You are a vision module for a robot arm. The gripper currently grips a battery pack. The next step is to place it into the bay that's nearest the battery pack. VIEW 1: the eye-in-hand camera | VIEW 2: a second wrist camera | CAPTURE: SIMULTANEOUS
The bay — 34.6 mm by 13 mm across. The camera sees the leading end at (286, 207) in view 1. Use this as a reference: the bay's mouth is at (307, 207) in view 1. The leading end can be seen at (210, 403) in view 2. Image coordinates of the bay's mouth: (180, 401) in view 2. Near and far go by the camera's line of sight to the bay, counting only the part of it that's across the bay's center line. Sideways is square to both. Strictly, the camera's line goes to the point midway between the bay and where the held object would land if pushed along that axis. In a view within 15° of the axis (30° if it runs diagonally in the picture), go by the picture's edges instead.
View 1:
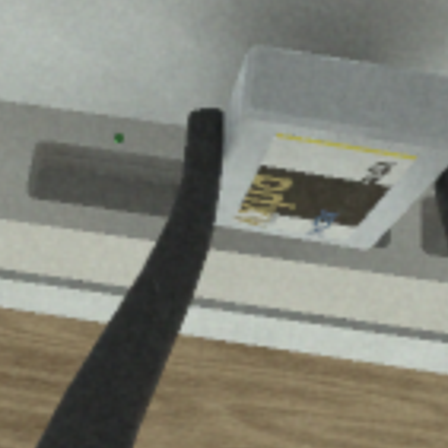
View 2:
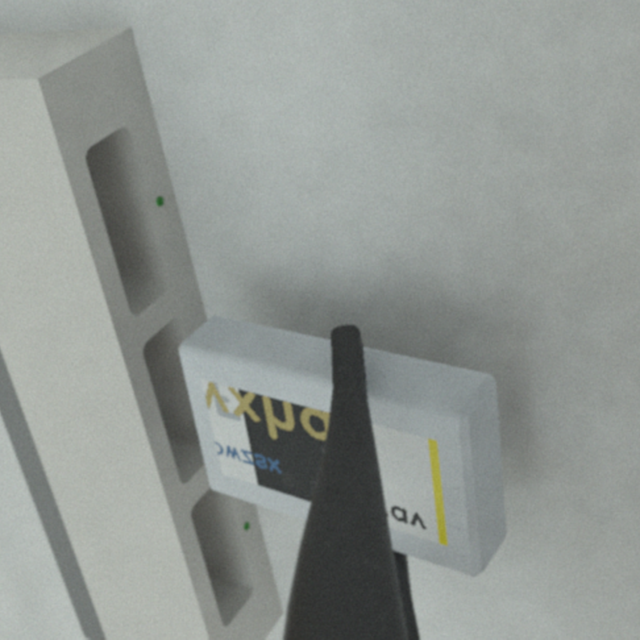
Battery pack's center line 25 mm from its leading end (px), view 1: (314, 163)
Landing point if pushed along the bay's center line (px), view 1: (277, 228)
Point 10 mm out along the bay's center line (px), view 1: (315, 189)
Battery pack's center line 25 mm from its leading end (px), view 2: (322, 434)

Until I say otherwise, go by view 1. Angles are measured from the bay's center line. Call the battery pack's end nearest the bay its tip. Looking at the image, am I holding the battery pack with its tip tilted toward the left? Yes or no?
Yes

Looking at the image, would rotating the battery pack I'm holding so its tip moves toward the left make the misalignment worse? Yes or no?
Yes
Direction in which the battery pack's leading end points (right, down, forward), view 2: [-0.79, -0.15, 0.60]
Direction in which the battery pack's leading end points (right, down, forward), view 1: [-0.08, 0.48, 0.87]

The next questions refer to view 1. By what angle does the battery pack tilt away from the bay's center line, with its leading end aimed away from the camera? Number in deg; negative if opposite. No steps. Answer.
1

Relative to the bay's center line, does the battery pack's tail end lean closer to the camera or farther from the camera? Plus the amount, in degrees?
1 degree closer
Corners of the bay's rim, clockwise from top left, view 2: (140, 346), (179, 312), (216, 450), (182, 488)
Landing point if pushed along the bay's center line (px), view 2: (158, 392)

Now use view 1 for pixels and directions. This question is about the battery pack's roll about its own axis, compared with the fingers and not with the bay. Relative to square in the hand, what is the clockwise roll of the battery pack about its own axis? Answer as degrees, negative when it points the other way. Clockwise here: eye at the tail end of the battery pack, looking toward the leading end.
2

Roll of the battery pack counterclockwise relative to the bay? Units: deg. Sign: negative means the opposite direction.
0

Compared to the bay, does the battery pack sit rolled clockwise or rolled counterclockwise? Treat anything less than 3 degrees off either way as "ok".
ok
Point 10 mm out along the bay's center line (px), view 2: (220, 409)

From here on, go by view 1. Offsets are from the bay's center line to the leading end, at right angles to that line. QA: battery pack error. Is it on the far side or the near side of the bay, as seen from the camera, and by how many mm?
Near side, 7.1 mm

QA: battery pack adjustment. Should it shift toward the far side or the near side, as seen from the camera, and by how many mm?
Far side, 7.1 mm
